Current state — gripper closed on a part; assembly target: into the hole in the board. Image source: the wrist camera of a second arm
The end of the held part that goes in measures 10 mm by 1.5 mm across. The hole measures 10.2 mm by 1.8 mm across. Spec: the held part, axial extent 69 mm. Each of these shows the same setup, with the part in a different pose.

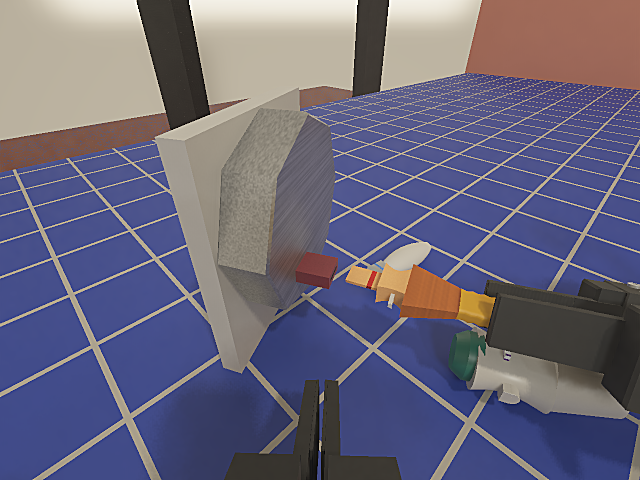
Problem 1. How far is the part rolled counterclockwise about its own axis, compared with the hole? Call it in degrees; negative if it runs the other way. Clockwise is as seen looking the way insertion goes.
6.0
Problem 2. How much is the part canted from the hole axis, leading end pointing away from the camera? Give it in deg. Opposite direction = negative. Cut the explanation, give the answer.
4.2
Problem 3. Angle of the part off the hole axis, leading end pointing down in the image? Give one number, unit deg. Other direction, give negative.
-3.6
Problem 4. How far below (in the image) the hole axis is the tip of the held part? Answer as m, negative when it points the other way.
-0.001
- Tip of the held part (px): (348, 273)
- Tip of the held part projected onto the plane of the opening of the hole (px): (334, 270)

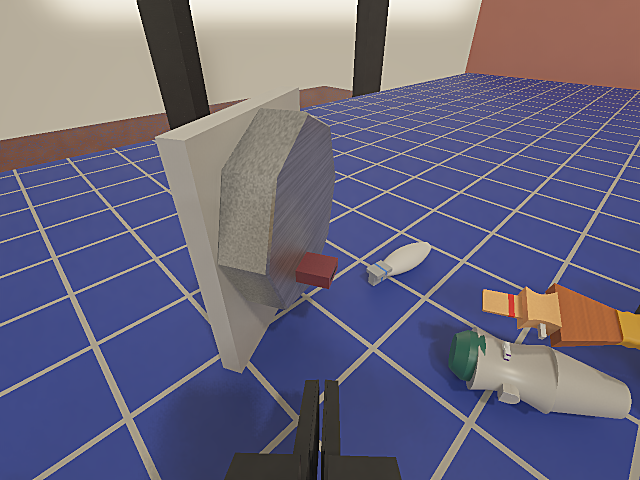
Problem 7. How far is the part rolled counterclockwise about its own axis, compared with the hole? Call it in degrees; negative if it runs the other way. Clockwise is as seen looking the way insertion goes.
20.9
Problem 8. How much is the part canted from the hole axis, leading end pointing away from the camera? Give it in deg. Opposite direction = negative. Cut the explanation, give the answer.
-0.3
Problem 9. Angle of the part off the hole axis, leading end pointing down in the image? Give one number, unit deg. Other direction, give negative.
0.2
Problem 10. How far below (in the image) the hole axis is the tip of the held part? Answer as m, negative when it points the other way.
-0.002
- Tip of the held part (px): (482, 299)
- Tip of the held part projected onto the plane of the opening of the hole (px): (336, 269)

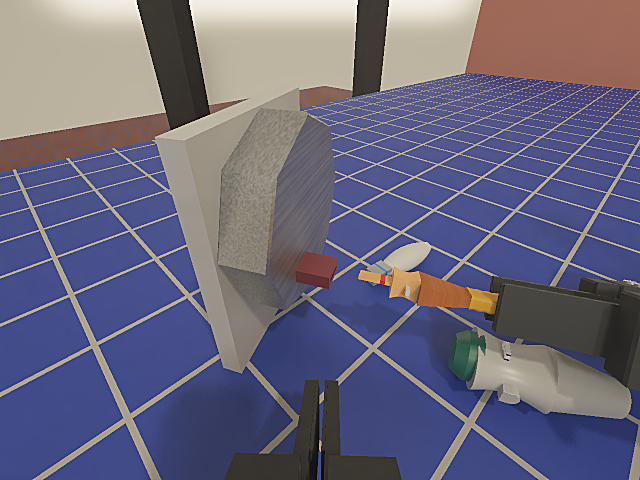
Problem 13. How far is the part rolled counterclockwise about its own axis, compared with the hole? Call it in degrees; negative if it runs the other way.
-23.4
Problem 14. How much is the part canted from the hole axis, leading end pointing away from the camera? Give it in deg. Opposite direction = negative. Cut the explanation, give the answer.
-3.5
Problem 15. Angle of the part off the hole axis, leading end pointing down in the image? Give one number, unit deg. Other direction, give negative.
-0.5
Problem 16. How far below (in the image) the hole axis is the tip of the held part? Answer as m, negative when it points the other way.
-0.002
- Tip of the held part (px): (359, 274)
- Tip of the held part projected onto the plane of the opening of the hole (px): (335, 269)

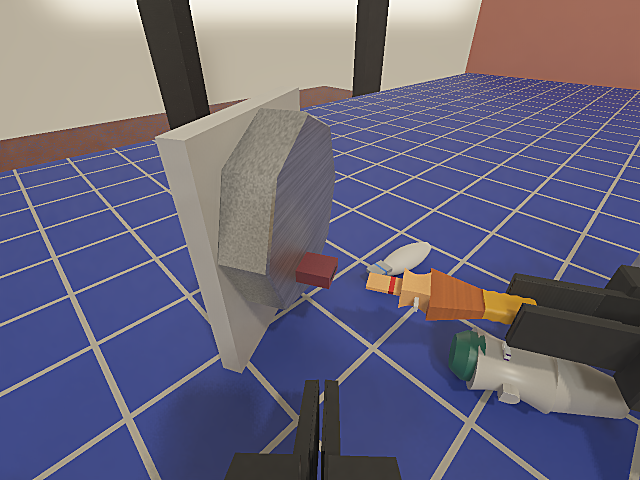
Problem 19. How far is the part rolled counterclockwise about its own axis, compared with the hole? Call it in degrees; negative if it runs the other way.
0.0
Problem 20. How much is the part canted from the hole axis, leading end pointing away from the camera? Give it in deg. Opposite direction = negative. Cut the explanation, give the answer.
0.1
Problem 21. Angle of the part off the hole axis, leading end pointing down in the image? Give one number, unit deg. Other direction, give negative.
0.4
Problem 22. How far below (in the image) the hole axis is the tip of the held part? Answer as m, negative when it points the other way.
0.000
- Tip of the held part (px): (367, 280)
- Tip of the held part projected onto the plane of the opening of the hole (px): (333, 273)
